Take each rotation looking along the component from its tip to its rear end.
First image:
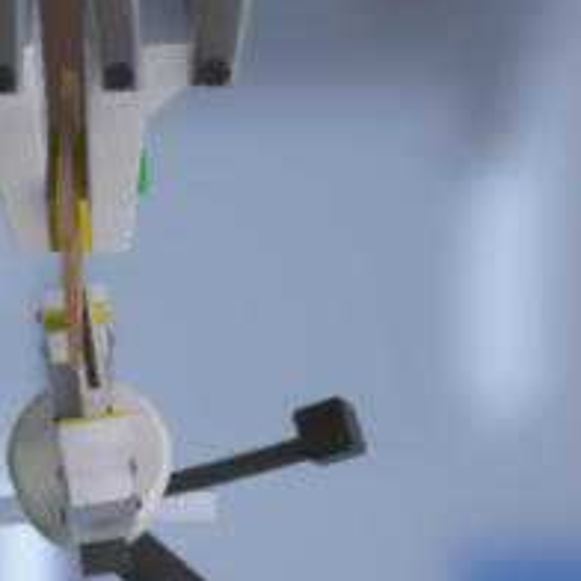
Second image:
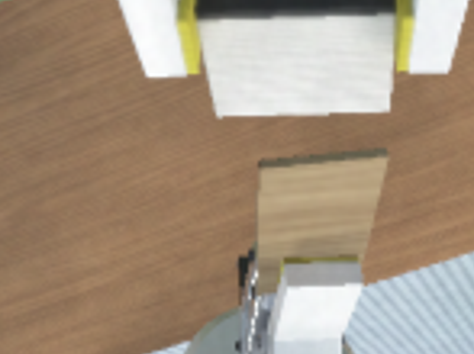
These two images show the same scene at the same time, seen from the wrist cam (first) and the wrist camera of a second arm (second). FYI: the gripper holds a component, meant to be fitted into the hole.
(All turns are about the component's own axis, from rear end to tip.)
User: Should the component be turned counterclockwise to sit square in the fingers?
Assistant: no
